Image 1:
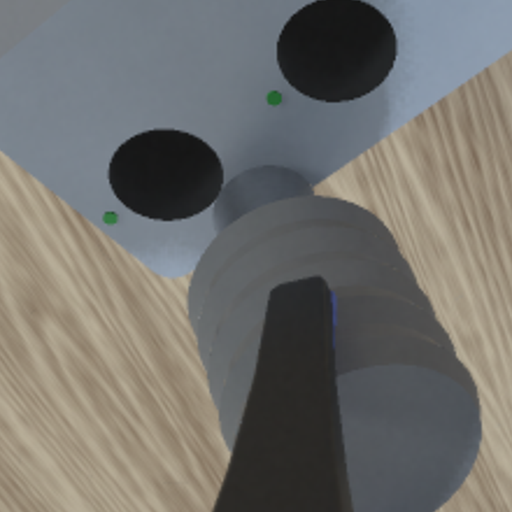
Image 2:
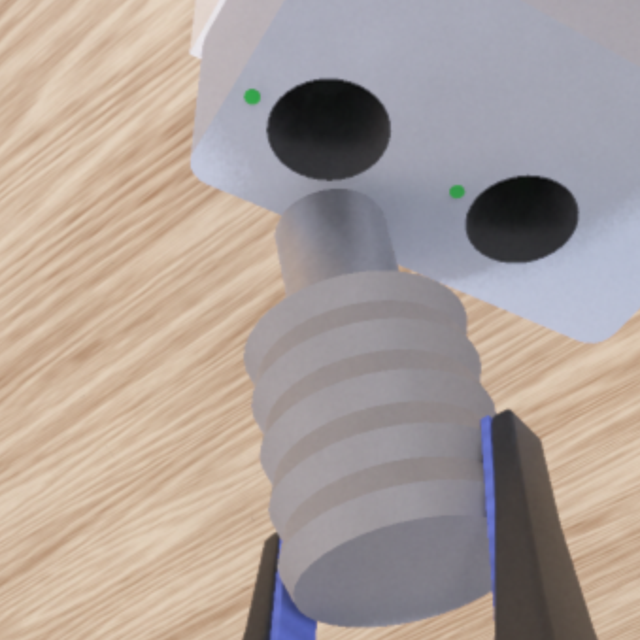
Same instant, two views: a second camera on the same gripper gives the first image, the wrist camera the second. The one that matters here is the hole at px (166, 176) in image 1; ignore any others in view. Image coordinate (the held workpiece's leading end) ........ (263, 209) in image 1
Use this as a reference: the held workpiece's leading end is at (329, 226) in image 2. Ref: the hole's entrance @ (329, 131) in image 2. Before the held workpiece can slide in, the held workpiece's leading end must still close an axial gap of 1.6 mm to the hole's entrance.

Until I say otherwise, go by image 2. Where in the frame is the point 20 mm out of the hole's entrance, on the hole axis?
(332, 237)
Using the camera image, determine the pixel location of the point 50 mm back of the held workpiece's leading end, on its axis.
(410, 573)
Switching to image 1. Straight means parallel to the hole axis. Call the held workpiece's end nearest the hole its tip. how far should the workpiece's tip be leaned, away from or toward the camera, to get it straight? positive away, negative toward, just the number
-6°
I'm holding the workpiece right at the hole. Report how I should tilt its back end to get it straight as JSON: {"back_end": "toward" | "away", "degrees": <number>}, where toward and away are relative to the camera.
{"back_end": "away", "degrees": 6}
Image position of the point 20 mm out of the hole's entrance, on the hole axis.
(161, 273)
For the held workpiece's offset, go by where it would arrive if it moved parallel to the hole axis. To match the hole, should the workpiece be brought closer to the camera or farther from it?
Closer
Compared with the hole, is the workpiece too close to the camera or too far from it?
Too far
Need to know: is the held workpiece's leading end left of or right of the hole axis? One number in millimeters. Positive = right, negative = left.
13.1
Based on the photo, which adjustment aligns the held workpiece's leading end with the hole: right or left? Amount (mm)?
Left, 13.1 mm
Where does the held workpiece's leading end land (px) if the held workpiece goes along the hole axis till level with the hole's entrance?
(263, 202)
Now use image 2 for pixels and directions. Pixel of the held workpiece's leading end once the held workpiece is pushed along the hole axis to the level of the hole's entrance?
(329, 218)
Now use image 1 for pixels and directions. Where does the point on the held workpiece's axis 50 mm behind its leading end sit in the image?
(367, 458)
